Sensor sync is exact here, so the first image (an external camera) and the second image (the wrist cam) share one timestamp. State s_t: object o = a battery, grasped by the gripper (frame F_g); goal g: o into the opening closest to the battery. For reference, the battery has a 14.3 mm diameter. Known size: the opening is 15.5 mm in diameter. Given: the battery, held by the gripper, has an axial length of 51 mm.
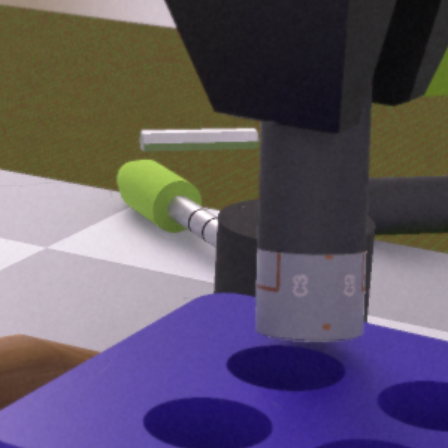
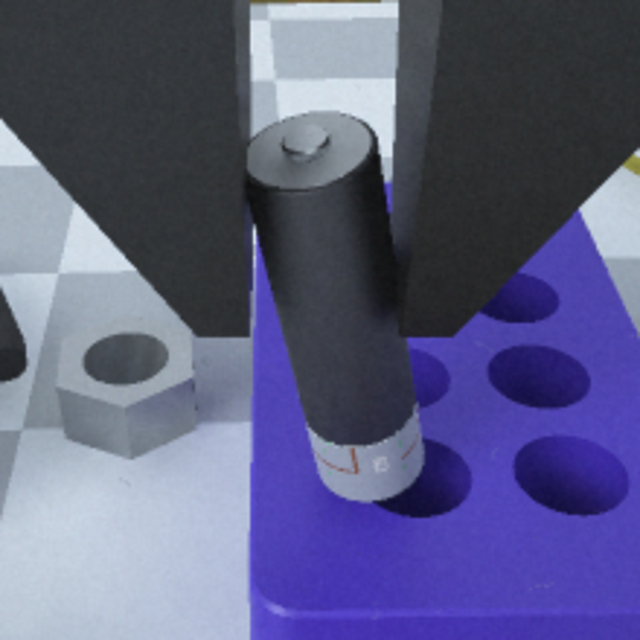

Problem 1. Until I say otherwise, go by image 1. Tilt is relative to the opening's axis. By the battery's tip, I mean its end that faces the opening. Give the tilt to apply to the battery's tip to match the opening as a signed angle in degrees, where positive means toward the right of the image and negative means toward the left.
-2°
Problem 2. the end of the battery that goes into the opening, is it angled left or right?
right
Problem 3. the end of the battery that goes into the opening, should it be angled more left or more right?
left
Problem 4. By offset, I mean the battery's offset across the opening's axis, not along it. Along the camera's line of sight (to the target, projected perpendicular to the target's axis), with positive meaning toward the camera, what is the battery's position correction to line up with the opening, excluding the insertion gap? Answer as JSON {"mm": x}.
{"mm": 5}
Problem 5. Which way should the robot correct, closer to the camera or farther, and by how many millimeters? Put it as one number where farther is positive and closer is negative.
-5 mm
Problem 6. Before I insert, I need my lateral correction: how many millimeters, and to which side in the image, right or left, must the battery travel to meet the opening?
3 mm, left
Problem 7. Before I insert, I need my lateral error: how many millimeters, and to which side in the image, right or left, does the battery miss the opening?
3 mm, right
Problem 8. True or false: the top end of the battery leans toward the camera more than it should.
False
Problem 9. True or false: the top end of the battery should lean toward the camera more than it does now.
True
